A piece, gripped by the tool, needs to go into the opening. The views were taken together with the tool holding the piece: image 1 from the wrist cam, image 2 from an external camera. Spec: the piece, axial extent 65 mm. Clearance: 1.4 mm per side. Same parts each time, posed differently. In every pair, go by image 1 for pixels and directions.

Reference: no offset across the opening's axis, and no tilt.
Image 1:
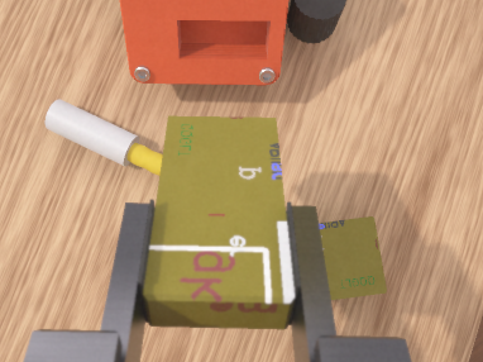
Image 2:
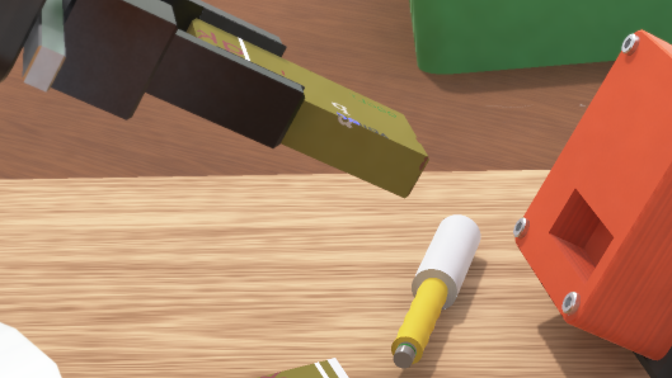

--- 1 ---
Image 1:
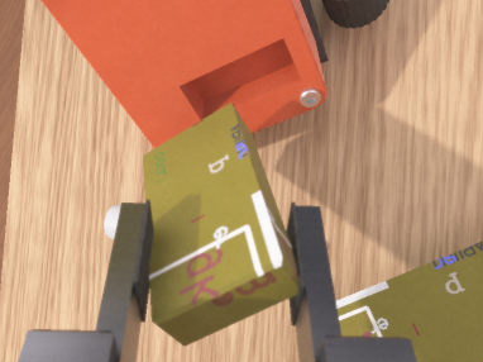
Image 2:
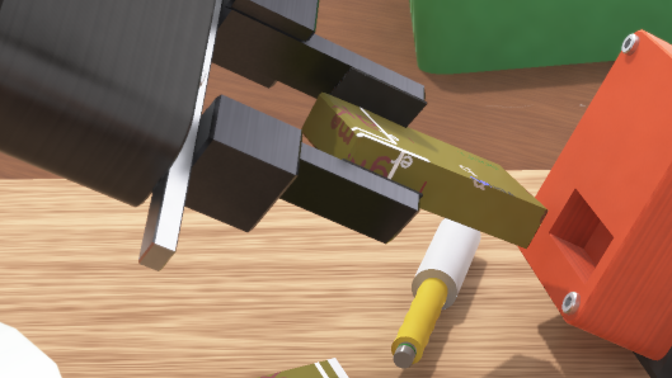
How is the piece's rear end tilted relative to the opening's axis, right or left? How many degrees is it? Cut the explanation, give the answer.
right, 9.0°

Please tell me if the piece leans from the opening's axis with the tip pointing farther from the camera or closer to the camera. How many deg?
farther, 5.3°

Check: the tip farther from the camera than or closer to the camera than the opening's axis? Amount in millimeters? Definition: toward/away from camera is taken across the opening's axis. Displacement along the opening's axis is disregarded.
farther, 12.6 mm

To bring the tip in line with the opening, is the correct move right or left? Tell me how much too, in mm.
right, 13.1 mm

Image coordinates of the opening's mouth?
(240, 83)
